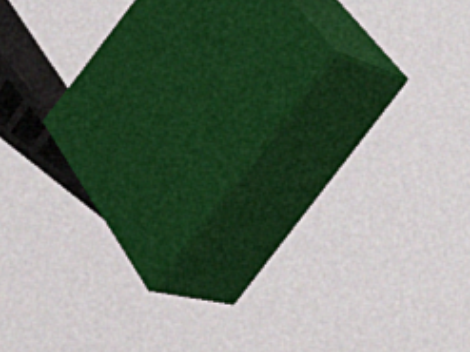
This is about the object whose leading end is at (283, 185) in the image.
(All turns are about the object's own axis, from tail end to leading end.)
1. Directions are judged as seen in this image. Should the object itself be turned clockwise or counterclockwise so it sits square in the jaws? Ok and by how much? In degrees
Counterclockwise, 3 degrees
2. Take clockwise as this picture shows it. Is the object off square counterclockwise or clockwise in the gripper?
Clockwise
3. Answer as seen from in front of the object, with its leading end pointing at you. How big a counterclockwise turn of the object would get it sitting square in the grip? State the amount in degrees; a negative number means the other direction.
3
